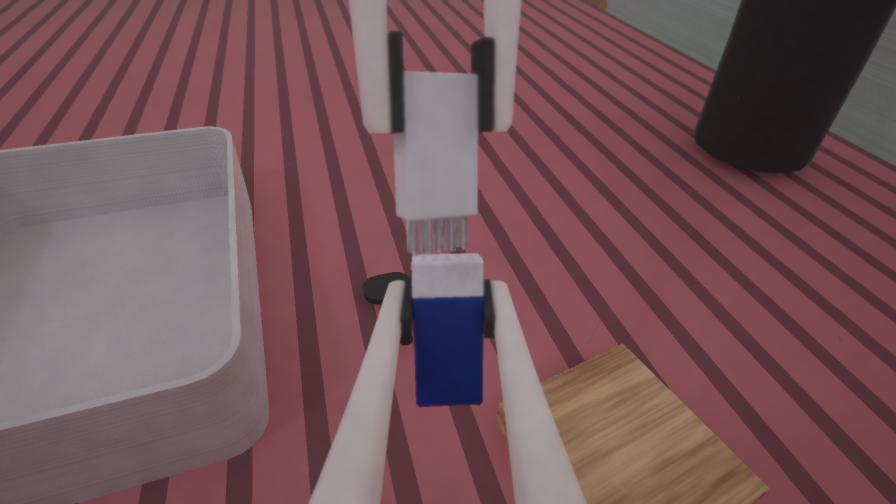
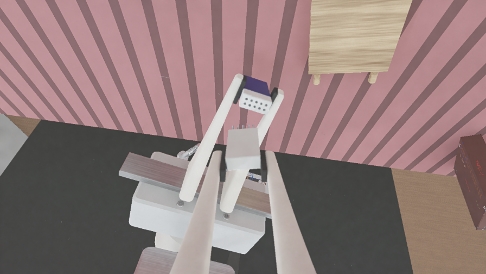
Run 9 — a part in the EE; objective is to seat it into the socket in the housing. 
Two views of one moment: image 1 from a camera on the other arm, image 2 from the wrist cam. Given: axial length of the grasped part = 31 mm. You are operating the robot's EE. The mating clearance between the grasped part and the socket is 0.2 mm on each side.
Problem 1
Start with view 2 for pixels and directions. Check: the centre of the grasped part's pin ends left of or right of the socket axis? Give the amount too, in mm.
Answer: left, 6.5 mm
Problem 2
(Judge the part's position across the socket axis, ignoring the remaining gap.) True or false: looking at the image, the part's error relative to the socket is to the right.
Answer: False
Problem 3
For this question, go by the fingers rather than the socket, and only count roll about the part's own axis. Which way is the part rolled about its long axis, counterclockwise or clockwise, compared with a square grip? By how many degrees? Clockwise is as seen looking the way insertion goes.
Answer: counterclockwise, 5°
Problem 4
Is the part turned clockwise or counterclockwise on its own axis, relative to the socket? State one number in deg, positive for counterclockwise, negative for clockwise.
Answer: 23
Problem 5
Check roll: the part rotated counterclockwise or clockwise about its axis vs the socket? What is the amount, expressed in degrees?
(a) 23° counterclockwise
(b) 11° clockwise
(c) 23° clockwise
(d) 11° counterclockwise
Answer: a
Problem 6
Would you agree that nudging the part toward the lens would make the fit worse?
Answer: No
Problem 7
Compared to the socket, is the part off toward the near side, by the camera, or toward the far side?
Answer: Toward the far side, 10.3 mm.
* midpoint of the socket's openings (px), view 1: (446, 257)
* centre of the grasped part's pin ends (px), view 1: (437, 250)
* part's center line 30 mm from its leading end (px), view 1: (434, 82)
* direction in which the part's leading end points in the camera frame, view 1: [0.01, 0.97, 0.23]
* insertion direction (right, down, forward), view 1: [0.01, 0.97, 0.23]
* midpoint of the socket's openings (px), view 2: (255, 104)
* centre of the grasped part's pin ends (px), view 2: (243, 128)
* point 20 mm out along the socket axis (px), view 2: (257, 122)
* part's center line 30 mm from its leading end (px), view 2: (243, 161)
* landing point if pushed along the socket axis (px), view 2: (243, 124)
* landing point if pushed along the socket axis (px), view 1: (438, 273)
